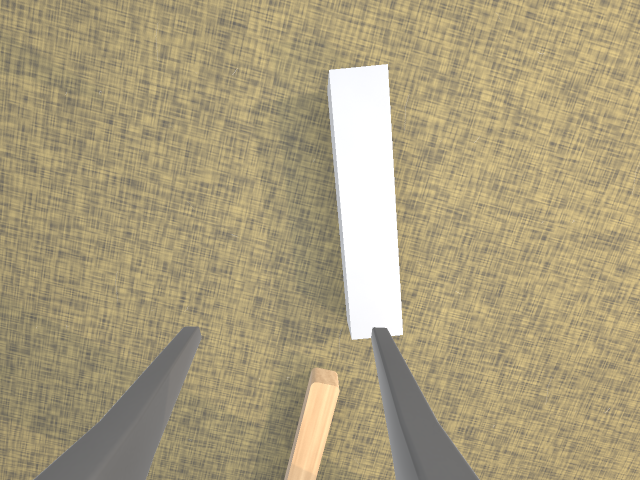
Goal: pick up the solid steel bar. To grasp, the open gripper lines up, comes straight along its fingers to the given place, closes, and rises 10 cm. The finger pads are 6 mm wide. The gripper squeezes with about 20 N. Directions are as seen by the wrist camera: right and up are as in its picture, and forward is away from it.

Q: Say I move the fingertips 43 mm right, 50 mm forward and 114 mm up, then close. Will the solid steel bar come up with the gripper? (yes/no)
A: no

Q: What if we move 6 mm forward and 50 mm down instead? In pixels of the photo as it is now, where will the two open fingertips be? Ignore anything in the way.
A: (207, 468) and (368, 468)

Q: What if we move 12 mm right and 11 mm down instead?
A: (237, 364) and (408, 364)

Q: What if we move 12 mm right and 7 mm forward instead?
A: (241, 325) and (400, 326)

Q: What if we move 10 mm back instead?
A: (185, 343) and (378, 344)

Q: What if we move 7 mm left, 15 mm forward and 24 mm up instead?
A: (200, 257) and (347, 258)

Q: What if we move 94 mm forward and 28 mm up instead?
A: (261, 244) and (345, 245)

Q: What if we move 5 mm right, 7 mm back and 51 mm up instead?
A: (206, 173) and (392, 175)

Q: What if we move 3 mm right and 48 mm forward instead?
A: (247, 300) and (360, 301)
